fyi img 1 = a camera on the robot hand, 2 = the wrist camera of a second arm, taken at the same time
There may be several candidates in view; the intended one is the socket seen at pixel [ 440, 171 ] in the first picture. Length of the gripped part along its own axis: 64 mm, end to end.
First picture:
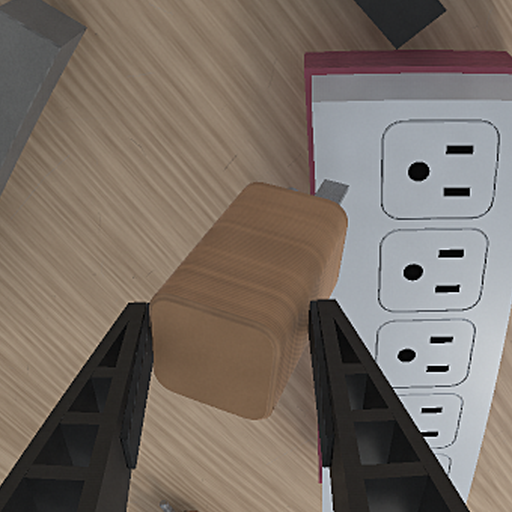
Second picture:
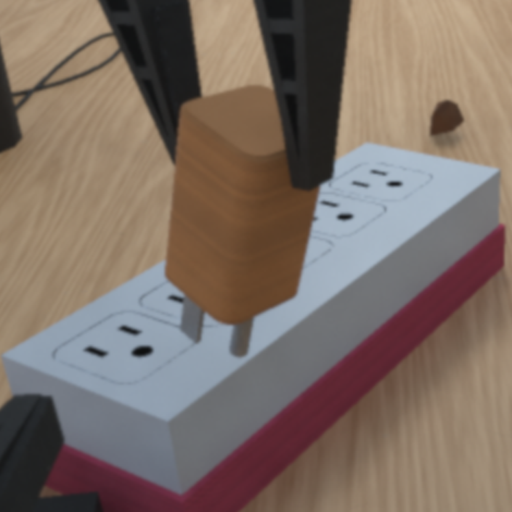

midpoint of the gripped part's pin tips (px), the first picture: (314, 200)
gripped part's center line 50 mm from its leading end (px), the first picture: (238, 318)
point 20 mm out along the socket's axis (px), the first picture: (453, 206)
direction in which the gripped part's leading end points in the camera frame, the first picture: [0.38, -0.55, 0.75]
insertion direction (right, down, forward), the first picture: [0.09, -0.56, 0.82]
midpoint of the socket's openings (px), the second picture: (126, 345)
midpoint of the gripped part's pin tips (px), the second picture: (222, 339)
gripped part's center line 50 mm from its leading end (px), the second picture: (249, 172)
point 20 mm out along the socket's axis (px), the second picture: (113, 281)
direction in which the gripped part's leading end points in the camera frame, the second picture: [-0.24, 0.73, 0.64]
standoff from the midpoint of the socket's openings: 11.4 mm
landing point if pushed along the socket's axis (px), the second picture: (228, 376)
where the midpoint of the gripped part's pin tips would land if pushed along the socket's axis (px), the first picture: (314, 180)
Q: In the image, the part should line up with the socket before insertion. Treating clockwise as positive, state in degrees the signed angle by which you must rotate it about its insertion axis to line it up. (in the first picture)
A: -9°
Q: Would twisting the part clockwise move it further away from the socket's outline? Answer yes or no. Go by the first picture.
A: Yes
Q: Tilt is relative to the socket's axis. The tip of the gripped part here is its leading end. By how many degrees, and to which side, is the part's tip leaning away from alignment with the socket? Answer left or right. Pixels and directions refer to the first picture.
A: 17 degrees, right
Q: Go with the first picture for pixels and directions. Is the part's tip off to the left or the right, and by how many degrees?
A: The right, 17°
